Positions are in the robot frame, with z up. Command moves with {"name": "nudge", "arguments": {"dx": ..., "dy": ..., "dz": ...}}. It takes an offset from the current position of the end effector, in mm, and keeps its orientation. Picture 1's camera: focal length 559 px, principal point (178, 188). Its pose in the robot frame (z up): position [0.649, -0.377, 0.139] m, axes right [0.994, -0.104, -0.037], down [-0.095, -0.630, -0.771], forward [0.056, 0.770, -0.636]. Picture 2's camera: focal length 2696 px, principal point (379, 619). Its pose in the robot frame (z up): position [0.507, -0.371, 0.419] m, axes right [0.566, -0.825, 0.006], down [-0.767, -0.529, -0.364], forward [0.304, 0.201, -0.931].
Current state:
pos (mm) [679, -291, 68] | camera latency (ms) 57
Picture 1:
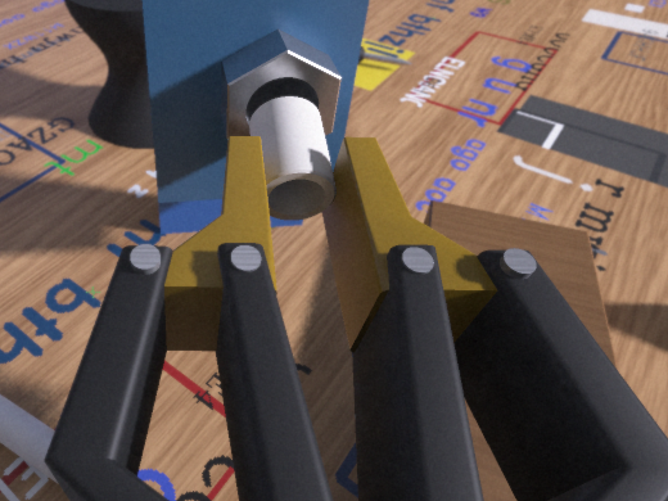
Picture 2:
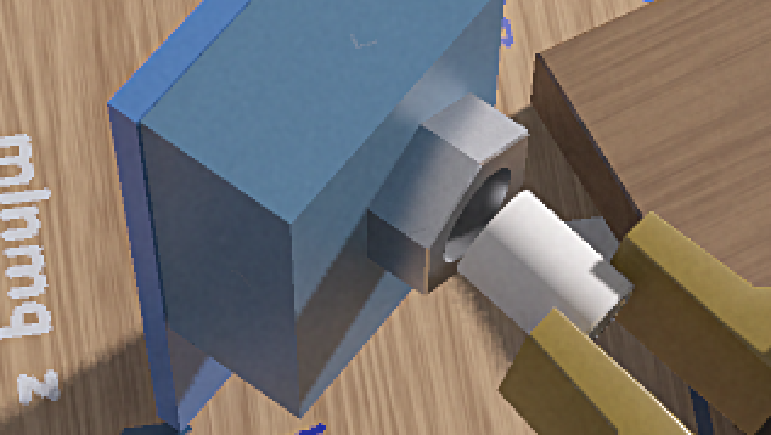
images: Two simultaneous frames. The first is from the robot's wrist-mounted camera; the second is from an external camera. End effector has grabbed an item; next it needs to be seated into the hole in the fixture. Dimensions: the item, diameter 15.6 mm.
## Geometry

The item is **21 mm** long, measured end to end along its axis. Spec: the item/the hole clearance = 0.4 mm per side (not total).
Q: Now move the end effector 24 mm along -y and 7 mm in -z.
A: {"name": "nudge", "arguments": {"dx": 0, "dy": -24, "dz": -7}}
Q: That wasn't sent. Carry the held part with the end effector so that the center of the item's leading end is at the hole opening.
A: {"name": "nudge", "arguments": {"dx": 0, "dy": 3, "dz": 2}}
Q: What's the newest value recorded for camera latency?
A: 57 ms
